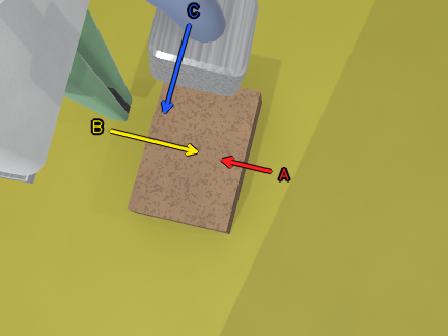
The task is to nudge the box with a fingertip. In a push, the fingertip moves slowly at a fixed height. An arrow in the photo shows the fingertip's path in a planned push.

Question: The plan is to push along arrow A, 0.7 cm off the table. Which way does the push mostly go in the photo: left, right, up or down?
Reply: left

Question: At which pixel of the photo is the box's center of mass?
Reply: [198, 153]

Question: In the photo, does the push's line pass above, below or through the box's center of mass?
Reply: Through it

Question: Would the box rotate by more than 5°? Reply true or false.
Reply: false
